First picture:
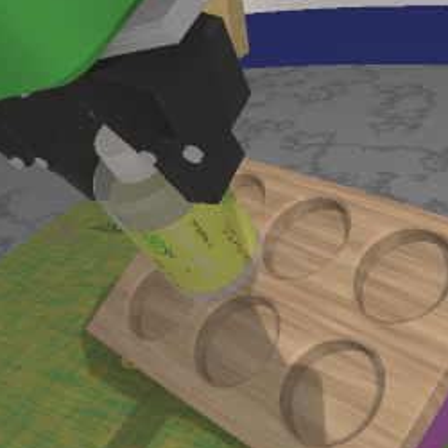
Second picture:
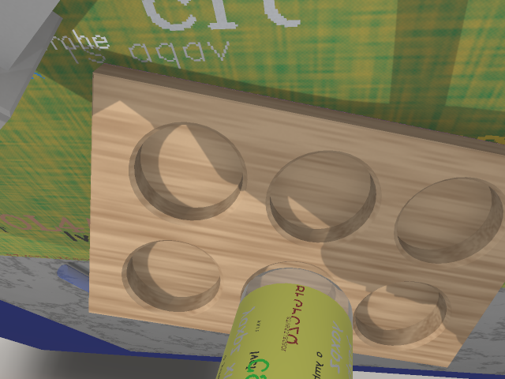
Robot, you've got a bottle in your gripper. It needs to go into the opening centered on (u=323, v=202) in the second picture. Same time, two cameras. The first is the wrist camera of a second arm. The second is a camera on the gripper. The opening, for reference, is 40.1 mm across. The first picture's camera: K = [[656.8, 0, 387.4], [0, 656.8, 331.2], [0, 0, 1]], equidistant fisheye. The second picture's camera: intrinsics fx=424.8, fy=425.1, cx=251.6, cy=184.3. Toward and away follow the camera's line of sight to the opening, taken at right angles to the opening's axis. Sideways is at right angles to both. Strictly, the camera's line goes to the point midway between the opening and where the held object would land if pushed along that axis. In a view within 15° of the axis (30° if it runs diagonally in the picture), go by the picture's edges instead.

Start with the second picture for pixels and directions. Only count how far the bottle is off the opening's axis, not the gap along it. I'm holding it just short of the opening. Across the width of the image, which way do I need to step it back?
To the right.
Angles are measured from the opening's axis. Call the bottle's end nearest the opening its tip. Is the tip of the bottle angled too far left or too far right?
Too far right
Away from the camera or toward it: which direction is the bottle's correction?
Toward the camera.
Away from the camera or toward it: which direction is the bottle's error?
Away from the camera.
